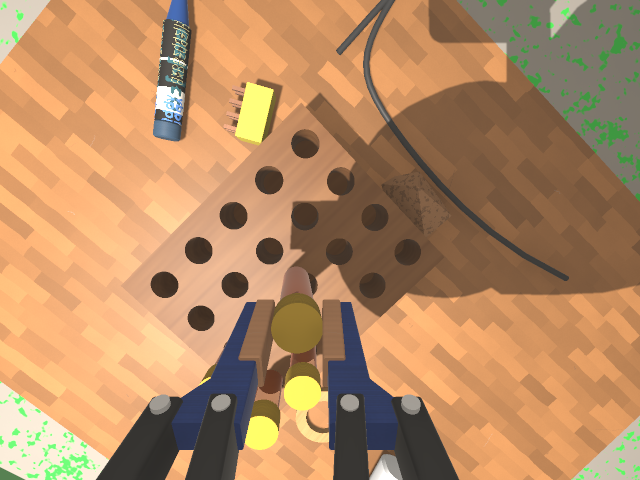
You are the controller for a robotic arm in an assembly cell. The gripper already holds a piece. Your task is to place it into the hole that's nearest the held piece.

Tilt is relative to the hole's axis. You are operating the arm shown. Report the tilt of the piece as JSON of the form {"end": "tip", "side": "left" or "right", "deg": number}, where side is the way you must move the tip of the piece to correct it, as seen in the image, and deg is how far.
{"end": "tip", "side": "right", "deg": 3}
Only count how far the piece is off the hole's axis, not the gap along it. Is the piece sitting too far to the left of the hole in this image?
Yes
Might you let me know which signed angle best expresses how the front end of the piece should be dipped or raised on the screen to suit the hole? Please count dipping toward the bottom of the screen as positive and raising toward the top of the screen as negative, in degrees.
-2°
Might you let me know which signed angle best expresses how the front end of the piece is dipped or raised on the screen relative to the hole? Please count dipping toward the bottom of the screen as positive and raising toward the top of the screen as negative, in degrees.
+2°
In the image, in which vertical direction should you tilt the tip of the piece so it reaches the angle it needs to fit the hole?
Up
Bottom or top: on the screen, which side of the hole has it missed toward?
top
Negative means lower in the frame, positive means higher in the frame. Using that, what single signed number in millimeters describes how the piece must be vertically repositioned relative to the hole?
-5 mm
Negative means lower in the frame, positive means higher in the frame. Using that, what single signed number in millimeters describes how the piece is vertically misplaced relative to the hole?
+5 mm
